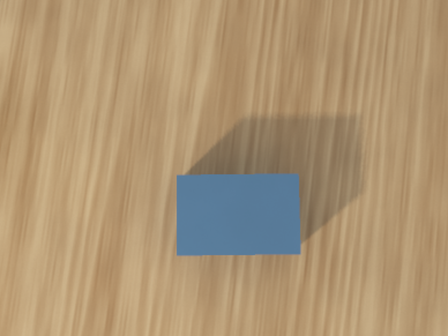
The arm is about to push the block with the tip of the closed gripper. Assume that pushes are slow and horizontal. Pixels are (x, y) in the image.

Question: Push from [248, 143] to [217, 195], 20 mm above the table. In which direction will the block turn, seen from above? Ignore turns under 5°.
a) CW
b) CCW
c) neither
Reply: b

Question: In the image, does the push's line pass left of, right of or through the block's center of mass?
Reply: Left of it

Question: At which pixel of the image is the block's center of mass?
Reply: [236, 214]

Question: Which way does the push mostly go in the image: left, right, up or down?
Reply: down
